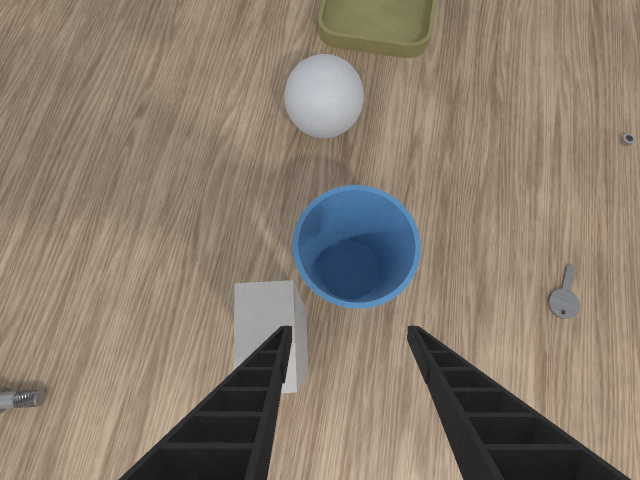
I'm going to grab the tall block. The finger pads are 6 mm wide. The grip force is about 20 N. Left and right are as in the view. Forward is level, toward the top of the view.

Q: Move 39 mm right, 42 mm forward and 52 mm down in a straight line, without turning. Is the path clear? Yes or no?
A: Yes
